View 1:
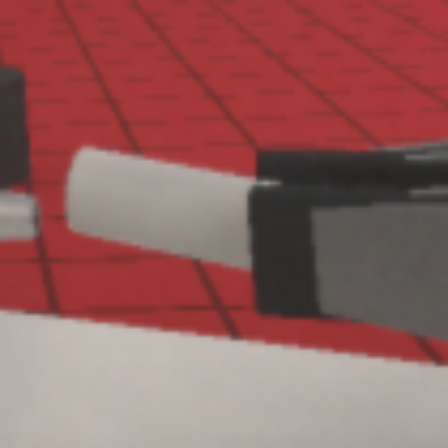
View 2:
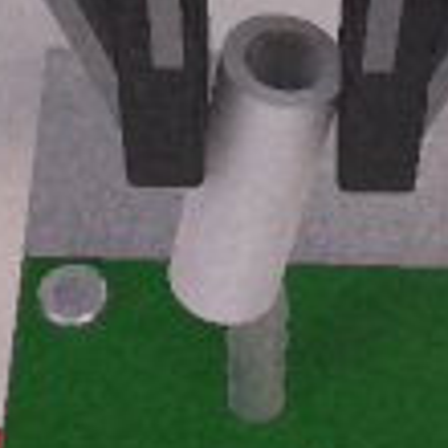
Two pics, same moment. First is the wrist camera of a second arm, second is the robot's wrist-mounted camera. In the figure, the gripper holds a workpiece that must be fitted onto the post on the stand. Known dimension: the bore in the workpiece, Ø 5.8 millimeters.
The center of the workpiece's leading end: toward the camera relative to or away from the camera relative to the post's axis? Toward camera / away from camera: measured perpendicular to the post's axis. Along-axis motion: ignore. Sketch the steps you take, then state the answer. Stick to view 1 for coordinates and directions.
View 1: leading end at (78, 189), post at (36, 217)
View 2: leading end at (223, 279), post at (257, 280)
Let g be the gap along the axis, d the offset away from view 1's camera, and s the offset downward in view 1
s ≈ -3.1 mm
In view 1 it looks 4.6 mm out along the axis: 0.98 g + 0.2 d = 4.6
In view 2 it looks -2.8 mm across the axis (right is positive): -0.96 d + 0.28 s = -2.8
Solving: g = 4.3 mm, d = 2.0 mm
Answer: away
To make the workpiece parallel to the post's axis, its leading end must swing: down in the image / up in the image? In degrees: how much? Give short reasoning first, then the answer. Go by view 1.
Leading end at (78, 189)
10 mm back along its center line: (168, 207)
If it were straight, that would be at (171, 192)
The difference has a component of 15.2 px down in the image
At about 9.88 px/mm, that's 15.2 / 9.88 = 1.5 mm
Its tail end leans asin(1.5 / 10) = 9° that way, so its leading end points up in the image
Answer: down, 9 degrees
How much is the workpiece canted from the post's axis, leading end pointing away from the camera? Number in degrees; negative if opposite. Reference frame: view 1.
+8
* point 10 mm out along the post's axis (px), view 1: (129, 221)
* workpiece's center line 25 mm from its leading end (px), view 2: (280, 74)
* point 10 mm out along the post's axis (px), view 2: (258, 217)
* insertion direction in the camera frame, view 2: [0.02, 0.59, 0.81]
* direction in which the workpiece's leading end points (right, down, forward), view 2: [-0.15, 0.66, 0.73]
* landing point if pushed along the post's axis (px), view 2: (223, 305)
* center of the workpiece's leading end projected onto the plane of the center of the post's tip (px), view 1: (39, 187)
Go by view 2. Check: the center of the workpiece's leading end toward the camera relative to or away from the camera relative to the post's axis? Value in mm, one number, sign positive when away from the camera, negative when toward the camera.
-2.3
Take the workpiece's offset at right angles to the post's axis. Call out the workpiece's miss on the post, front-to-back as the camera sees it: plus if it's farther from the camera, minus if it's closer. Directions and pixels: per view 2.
-2.3 mm
